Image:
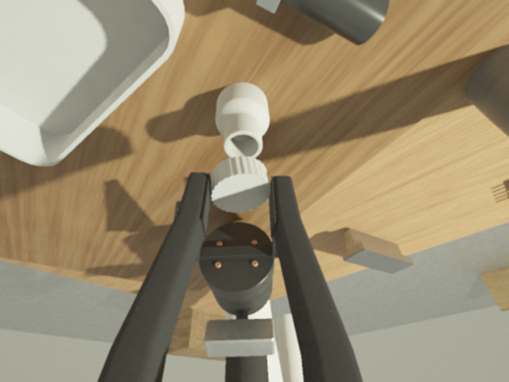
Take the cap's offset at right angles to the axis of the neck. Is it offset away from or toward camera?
Toward
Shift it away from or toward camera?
Away
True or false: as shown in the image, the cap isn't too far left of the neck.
False
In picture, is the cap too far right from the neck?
No
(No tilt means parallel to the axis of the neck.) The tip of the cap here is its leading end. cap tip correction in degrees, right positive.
7
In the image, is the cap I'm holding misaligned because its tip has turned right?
No
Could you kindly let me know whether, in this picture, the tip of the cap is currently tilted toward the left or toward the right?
The tip is tilted toward the left.
